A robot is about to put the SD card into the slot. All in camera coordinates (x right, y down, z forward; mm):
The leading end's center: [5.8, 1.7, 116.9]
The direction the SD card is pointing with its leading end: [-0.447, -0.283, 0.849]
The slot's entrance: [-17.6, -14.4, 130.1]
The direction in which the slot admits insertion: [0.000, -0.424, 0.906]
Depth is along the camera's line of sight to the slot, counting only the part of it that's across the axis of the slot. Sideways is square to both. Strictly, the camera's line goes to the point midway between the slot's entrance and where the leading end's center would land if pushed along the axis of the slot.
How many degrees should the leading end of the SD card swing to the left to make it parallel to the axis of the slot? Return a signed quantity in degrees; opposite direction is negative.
-25

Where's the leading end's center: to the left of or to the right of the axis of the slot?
right

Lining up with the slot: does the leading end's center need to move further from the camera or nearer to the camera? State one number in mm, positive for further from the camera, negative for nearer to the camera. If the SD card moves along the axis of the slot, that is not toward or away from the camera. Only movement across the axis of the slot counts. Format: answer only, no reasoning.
-6

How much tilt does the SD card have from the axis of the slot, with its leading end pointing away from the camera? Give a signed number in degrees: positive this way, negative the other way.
10
